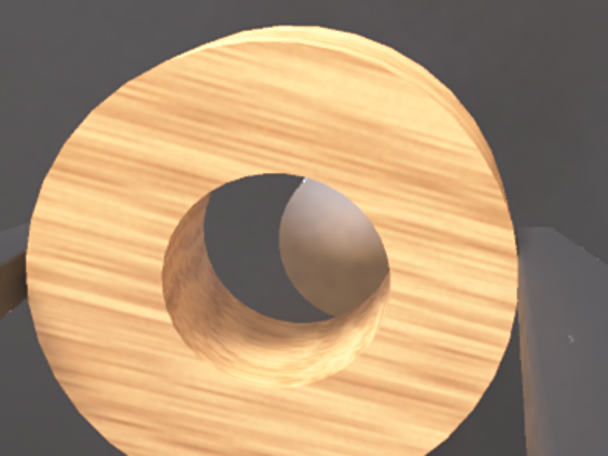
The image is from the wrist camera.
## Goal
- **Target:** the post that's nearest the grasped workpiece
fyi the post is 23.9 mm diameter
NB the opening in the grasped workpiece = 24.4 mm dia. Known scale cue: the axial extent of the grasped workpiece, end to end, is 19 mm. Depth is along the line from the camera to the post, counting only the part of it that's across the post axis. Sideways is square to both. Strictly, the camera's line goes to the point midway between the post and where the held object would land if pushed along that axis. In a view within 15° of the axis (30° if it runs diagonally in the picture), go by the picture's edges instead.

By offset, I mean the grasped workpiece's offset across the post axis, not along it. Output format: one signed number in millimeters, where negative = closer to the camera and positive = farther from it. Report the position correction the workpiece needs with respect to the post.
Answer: 2.1
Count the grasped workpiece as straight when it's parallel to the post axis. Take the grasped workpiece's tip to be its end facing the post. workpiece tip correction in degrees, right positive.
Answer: 2
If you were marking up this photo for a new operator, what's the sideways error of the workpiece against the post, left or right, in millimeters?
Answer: Left, 8.0 mm
